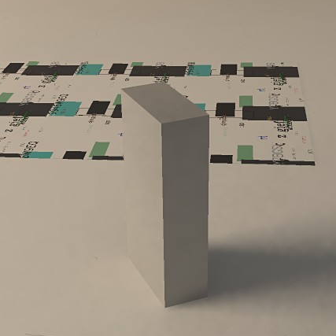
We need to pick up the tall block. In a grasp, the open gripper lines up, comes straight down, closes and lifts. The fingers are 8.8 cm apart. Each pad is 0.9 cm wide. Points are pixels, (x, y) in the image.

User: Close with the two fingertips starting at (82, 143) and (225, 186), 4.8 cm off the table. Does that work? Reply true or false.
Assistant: false
